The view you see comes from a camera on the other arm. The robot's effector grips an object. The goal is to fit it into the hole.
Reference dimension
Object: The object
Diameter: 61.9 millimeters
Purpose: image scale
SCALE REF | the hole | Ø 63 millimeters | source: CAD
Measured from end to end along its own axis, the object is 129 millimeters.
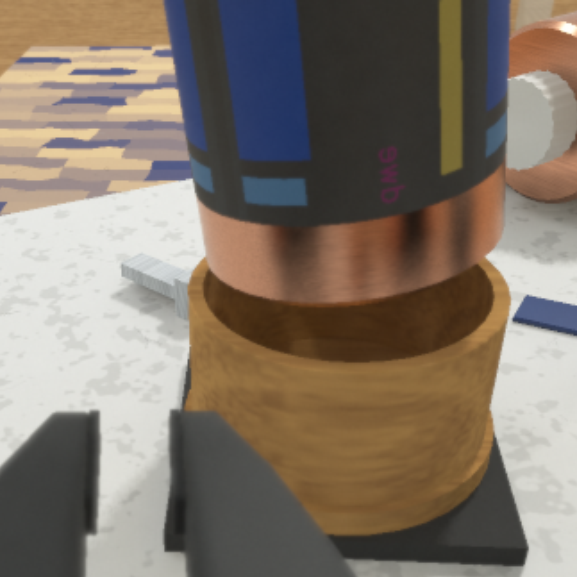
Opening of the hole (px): (344, 283)
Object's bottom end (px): (349, 241)
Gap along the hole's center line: 10.3 mm
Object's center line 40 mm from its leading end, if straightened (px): (364, 49)
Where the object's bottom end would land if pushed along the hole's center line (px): (346, 284)
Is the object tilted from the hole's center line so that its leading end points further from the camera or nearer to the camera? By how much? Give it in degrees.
Nearer, 2°
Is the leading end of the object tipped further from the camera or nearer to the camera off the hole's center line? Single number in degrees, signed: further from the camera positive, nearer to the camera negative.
-2
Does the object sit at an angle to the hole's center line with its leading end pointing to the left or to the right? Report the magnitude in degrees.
Right, 8°
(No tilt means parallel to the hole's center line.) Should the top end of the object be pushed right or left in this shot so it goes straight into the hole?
Right.
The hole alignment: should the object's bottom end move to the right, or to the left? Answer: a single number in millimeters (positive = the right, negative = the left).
-0.4
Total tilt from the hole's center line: 8°
